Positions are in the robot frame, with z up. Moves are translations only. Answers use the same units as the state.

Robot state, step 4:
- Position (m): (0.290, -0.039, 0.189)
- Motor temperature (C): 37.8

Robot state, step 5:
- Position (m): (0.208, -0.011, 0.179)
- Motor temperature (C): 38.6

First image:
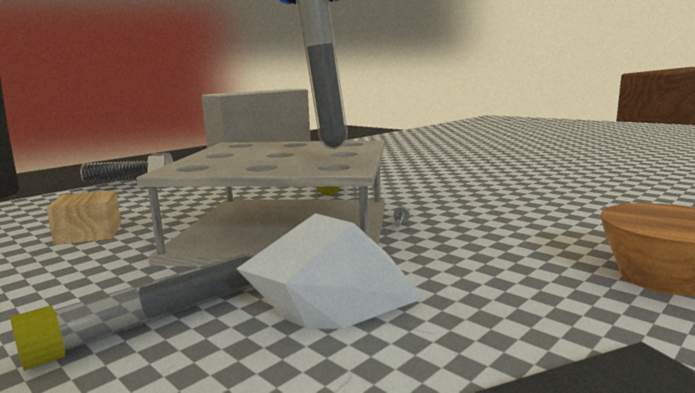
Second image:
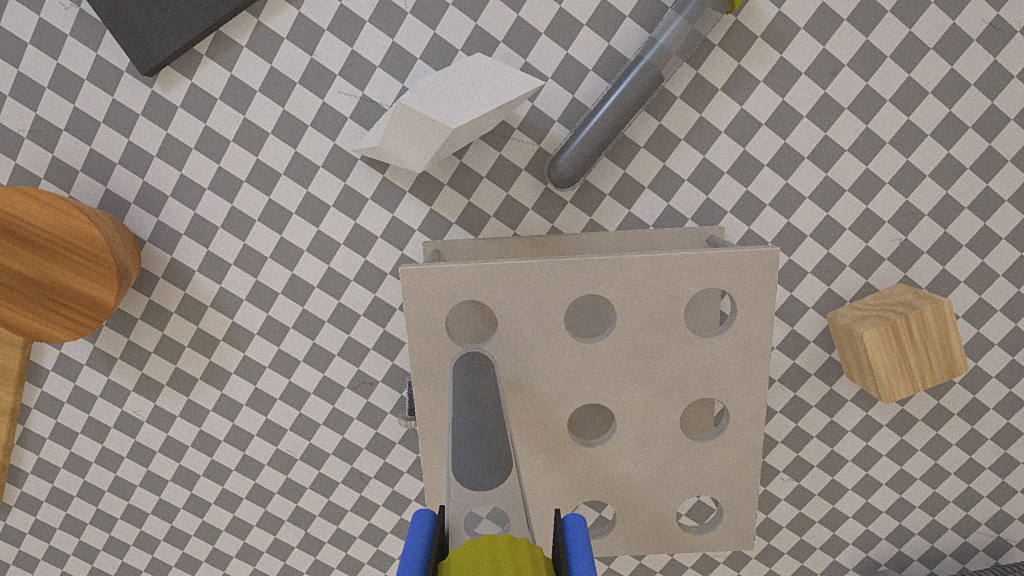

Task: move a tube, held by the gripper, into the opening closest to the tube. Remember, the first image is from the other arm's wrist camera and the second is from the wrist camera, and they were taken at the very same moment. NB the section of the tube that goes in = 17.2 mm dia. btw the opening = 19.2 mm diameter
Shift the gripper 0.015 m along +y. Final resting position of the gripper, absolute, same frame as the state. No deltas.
(0.208, 0.004, 0.179)
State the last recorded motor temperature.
38.6 C
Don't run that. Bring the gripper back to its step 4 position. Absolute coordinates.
(0.290, -0.039, 0.189)
